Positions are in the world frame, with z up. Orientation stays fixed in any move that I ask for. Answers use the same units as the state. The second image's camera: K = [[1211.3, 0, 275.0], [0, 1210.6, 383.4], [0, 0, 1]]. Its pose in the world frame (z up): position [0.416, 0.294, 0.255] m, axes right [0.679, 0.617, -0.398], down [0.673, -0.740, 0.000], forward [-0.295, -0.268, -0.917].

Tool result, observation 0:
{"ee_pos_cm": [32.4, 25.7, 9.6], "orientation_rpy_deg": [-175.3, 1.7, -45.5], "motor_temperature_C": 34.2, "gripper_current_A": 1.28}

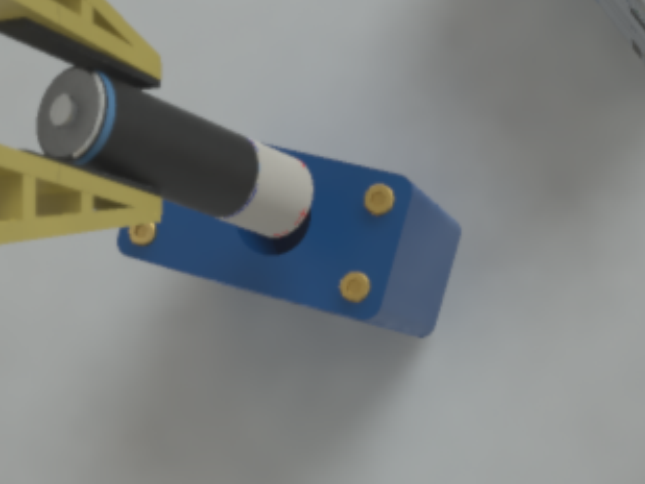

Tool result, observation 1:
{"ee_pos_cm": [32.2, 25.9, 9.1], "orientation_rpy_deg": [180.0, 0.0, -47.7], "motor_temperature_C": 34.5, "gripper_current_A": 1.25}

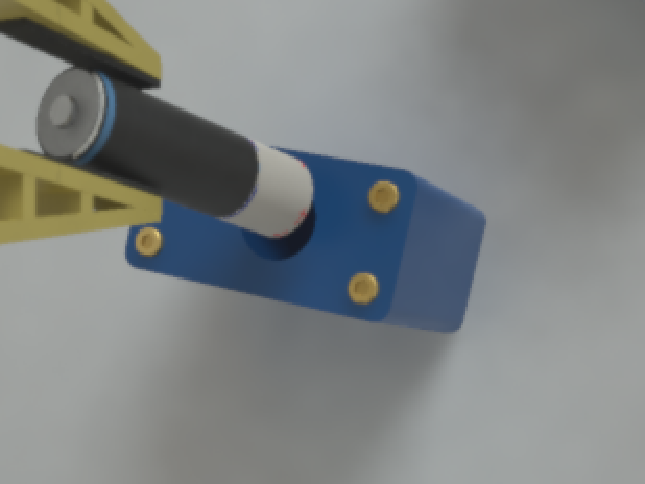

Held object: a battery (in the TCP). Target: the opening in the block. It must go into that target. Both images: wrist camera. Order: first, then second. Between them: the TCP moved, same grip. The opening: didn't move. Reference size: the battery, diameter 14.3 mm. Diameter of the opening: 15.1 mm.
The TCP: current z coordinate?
9.1
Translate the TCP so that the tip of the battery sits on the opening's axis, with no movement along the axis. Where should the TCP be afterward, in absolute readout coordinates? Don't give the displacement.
[32.0, 25.4, 9.1]
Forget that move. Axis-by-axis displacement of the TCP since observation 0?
[-0.2, 0.2, -0.5]
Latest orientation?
[180.0, 0.0, -47.7]
